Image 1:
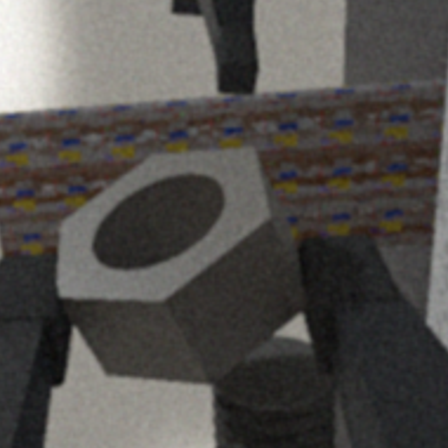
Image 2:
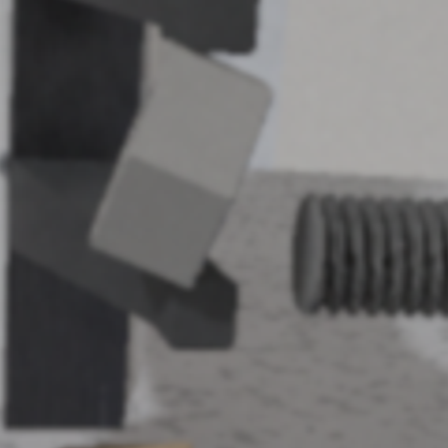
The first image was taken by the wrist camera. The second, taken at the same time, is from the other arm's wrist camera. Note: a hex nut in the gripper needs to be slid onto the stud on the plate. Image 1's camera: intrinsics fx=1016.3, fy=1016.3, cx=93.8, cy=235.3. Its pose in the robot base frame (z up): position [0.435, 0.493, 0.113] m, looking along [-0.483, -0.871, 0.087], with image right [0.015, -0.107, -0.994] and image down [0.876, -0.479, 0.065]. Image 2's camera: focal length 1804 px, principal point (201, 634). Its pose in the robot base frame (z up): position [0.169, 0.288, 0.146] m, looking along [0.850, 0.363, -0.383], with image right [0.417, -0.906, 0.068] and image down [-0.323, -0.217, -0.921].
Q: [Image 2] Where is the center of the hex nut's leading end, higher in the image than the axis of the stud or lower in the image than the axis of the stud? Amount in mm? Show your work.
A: Leading end at (230, 184), stud at (302, 254)
Gap along the axis ≈ 10.1 mm
Pushed straight on, it lands at (308, 187)
Its miss has a component of 66.5 px toward the top of the picture
Scale that way ≈ 8.02 px/mm
Offset = 66.5 / 8.02 = 8.3 mm
Answer: 8.3 mm higher

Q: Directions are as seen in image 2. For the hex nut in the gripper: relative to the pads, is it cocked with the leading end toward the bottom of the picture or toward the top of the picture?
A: Down

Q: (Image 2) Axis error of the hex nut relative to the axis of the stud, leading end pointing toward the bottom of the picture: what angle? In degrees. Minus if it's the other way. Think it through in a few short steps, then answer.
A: Leading end at (230, 184)
10 mm back along its center line: (157, 151)
If it were straight, that would be at (151, 180)
The difference has a component of 29.3 px toward the top of the picture
At about 8.24 px/mm, that's 29.3 / 8.24 = 3.6 mm
Its back end leans asin(3.6 / 10) = 21° that way, so its leading end points toward the bottom of the picture
Answer: +21
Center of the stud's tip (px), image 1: (272, 367)
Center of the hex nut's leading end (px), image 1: (201, 302)
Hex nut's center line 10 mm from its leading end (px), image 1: (169, 243)
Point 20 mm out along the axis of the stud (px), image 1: (269, 227)
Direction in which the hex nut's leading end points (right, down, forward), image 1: [0.43, 0.74, 0.52]
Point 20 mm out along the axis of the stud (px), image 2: (148, 248)
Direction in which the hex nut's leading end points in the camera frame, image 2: [0.92, 0.37, 0.16]
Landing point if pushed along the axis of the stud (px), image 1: (205, 370)

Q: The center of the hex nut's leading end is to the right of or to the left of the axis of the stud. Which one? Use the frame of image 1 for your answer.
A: Left
